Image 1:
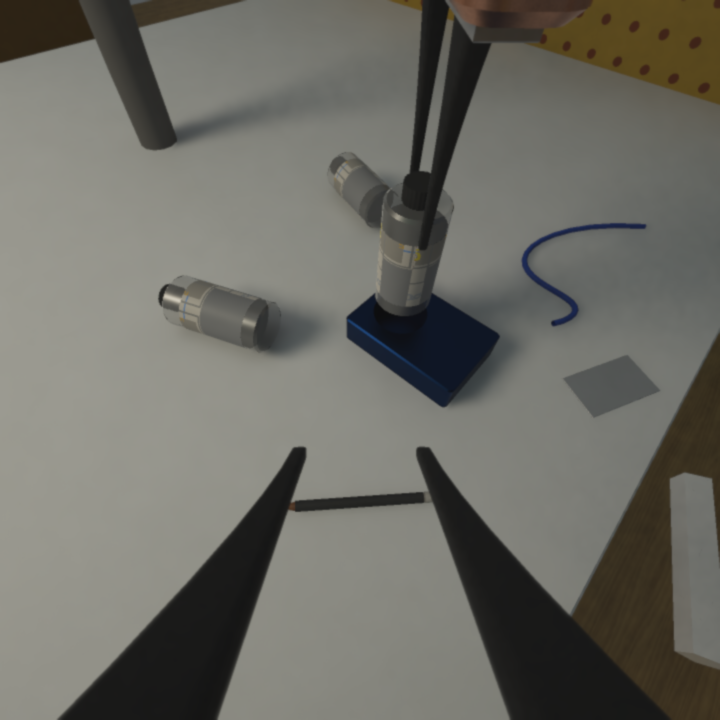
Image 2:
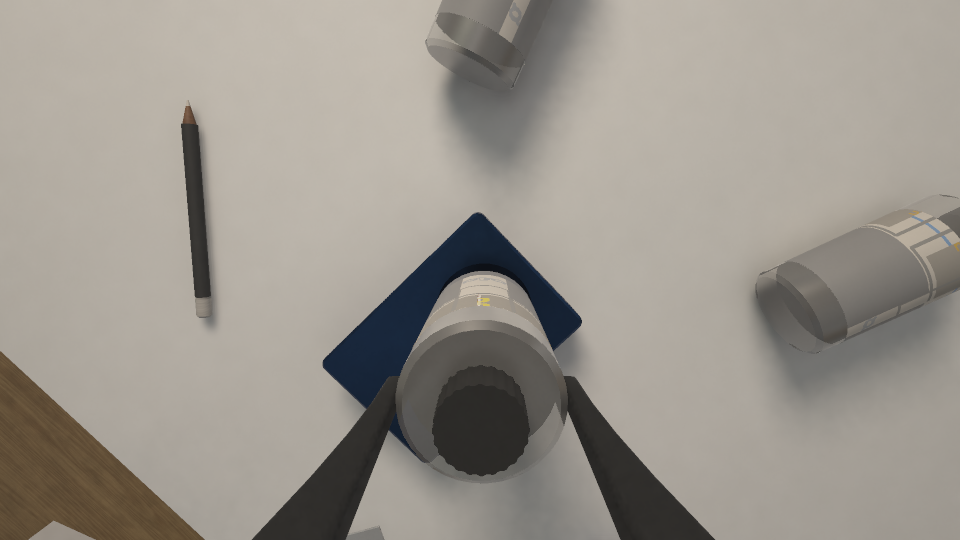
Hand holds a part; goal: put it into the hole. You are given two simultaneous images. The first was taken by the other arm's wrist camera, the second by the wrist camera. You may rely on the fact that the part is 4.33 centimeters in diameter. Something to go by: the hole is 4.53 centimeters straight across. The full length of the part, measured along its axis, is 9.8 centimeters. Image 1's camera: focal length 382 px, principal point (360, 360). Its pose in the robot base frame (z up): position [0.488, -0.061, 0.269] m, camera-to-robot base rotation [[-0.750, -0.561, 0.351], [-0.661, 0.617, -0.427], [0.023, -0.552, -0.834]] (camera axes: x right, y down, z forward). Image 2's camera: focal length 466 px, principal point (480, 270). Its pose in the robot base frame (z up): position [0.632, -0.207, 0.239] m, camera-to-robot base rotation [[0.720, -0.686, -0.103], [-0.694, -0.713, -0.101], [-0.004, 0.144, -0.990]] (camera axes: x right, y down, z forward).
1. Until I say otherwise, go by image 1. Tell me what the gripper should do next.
It's lined up and straight, so slide it straight in.
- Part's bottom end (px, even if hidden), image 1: (402, 296)
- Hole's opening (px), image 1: (400, 312)
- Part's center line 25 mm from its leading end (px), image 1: (406, 273)
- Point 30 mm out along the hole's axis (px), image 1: (404, 286)
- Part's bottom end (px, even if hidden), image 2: (483, 320)
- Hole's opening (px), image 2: (484, 311)
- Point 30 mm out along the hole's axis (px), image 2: (484, 328)
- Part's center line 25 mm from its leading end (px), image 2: (483, 336)
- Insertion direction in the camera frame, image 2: [0.00, -0.14, 0.99]
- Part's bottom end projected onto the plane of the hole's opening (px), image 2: (483, 309)
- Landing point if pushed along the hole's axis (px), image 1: (399, 312)

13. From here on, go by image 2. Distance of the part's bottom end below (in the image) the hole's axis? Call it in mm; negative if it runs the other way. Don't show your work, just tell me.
-0.7

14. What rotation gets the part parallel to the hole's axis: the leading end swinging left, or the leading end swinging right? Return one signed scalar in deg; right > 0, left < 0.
-1

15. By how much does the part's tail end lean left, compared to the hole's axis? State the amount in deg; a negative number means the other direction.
1
